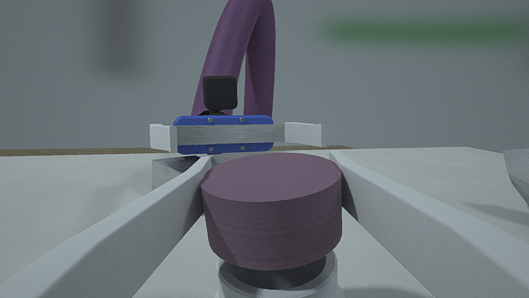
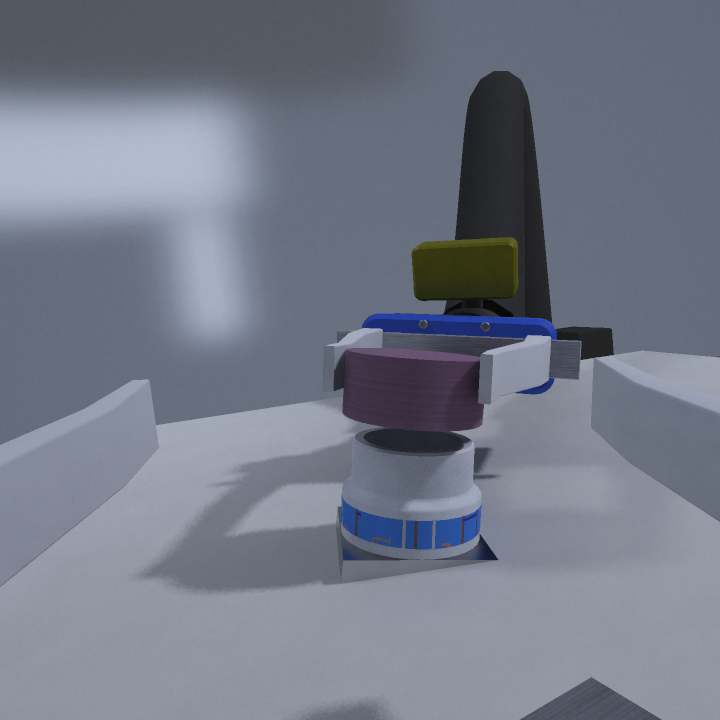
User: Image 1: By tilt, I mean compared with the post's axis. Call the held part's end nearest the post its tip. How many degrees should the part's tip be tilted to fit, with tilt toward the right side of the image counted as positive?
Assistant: -2°
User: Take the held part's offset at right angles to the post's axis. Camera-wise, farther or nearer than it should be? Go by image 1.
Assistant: Farther
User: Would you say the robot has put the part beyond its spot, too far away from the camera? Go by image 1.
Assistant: Yes
